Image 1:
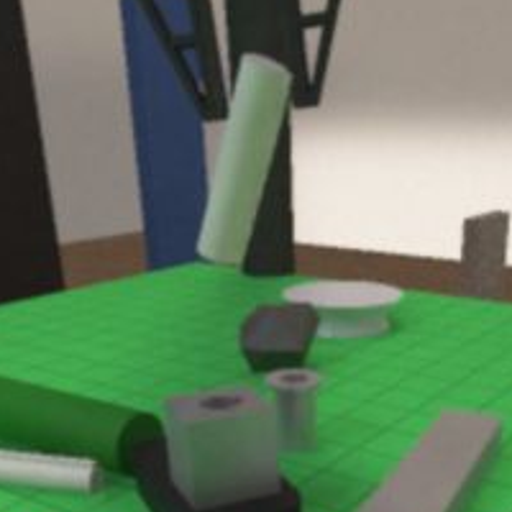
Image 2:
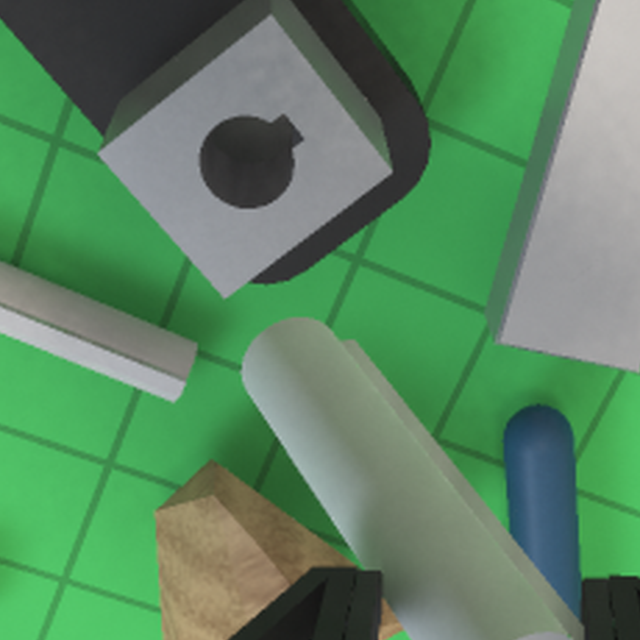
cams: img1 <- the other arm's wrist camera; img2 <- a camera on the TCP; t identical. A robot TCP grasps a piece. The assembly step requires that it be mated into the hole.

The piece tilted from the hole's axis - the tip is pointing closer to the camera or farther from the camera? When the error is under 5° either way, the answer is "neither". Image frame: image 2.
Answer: Closer
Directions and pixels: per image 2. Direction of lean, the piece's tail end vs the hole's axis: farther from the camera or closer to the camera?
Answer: Farther
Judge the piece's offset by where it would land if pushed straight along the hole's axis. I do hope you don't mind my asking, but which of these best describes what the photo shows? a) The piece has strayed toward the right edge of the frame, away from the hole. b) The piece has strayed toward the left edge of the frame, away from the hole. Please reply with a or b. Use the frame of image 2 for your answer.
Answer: a
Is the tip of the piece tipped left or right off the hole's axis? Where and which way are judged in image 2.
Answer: Left
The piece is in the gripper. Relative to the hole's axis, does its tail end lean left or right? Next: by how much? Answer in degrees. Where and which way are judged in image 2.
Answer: Right, 21°
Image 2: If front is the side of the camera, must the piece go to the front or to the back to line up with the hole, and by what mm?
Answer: To the front, 7.0 mm.
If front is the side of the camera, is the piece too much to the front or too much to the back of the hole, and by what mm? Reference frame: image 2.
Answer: Too much to the back, 7.0 mm.
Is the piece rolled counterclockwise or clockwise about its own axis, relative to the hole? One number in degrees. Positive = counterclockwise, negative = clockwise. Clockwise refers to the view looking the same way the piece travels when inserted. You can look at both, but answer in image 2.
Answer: -37
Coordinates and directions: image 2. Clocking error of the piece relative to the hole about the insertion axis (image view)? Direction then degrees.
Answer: CW 37 deg
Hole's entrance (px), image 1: (219, 402)
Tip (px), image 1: (216, 253)
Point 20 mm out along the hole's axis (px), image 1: (214, 335)
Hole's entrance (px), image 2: (247, 163)
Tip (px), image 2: (290, 362)
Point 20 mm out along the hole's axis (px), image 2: (242, 213)
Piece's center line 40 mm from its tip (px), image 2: (481, 628)
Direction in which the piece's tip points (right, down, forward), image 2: [-0.44, -0.56, 0.70]
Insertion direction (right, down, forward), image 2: [-0.10, -0.46, 0.88]
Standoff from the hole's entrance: 43.5 mm
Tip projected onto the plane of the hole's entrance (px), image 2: (289, 222)
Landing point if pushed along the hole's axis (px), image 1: (227, 412)
